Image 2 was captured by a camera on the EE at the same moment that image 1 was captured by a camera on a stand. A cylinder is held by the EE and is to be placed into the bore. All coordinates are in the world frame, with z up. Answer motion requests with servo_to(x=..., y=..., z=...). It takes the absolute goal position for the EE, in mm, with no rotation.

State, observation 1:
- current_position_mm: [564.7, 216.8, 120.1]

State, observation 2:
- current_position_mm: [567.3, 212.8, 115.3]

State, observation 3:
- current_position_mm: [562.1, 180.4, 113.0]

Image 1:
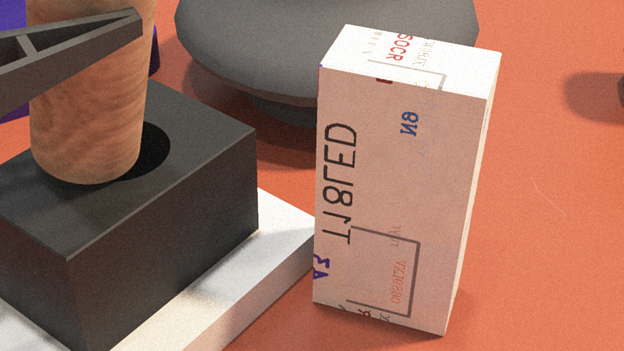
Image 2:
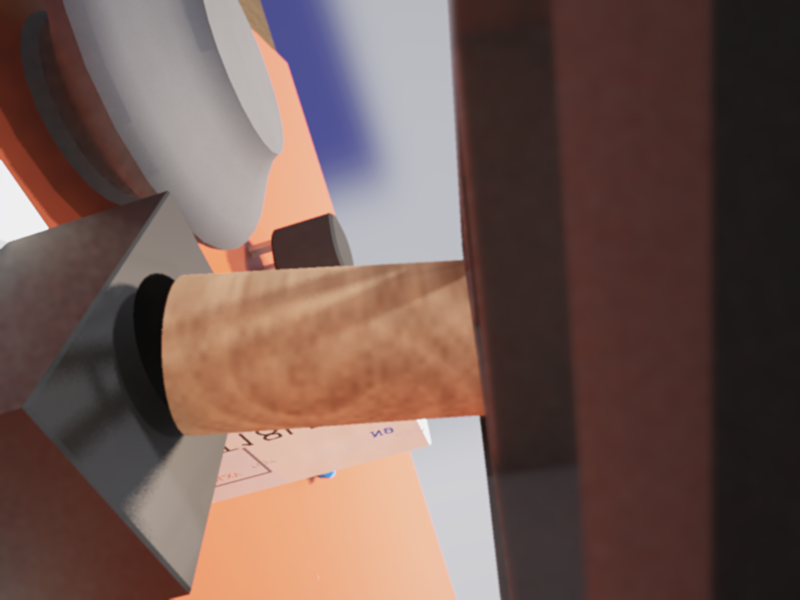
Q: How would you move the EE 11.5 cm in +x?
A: servo_to(x=677.1, y=180.4, z=113.0)

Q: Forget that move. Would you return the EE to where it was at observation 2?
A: servo_to(x=567.3, y=212.8, z=115.3)

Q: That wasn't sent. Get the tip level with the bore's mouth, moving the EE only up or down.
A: servo_to(x=562.1, y=180.4, z=107.3)
